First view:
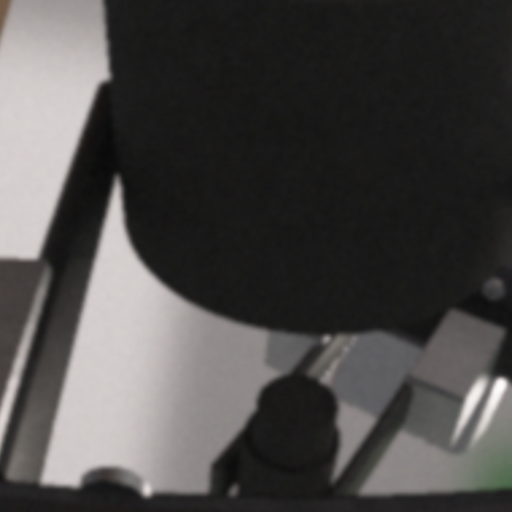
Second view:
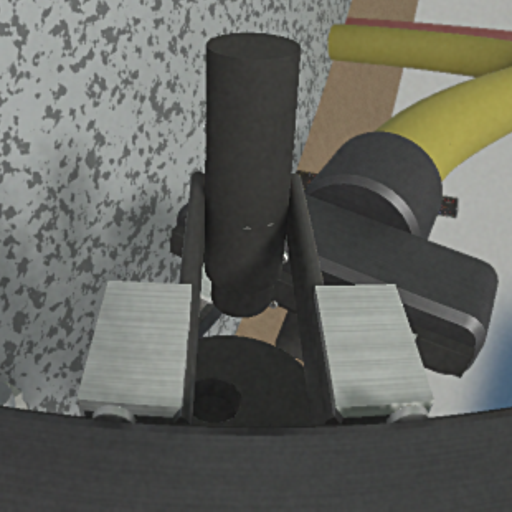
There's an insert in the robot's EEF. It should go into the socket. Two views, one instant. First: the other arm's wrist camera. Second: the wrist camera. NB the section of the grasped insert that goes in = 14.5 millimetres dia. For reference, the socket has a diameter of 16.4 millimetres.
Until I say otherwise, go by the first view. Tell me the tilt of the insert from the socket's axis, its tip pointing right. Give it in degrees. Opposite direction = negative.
+5.1
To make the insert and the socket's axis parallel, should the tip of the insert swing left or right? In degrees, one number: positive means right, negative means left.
-5.1
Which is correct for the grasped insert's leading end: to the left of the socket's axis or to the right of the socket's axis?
Right
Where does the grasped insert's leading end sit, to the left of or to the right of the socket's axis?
Right
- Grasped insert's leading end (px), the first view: (298, 401)
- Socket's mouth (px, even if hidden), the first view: (283, 193)
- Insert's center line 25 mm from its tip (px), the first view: (283, 484)
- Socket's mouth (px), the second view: (213, 399)
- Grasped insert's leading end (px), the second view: (241, 298)
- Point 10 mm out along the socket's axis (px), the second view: (216, 380)
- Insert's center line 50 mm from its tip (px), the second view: (251, 103)
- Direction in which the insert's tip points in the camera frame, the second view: [0.00, 0.91, 0.41]
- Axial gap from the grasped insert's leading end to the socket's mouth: 45.3 mm
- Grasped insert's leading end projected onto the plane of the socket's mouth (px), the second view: (222, 403)
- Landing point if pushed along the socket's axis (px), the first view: (304, 194)
